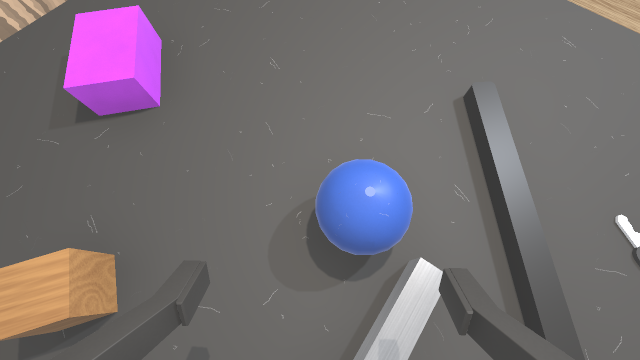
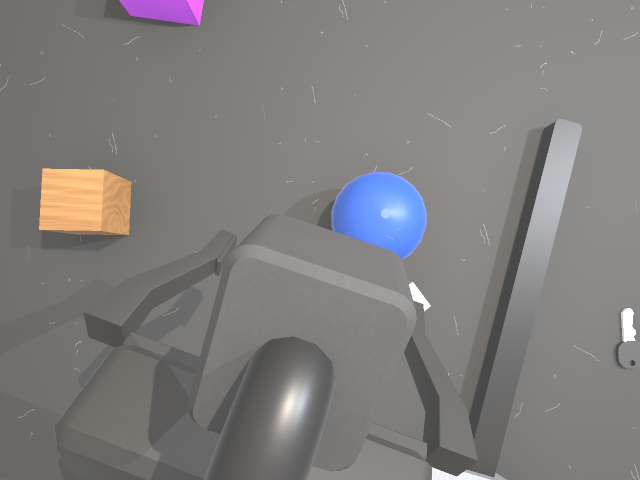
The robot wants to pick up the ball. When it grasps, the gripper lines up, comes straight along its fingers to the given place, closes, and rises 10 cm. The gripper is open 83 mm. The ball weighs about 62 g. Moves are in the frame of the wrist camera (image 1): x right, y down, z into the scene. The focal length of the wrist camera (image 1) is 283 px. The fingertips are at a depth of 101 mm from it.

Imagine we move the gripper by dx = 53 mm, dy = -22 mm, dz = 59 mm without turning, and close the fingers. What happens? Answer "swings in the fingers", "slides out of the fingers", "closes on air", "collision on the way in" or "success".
collision on the way in

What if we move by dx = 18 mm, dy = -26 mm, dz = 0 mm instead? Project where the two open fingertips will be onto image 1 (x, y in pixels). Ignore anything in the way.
(257, 199) and (489, 204)

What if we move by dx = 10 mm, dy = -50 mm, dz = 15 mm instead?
(246, 139) and (448, 143)
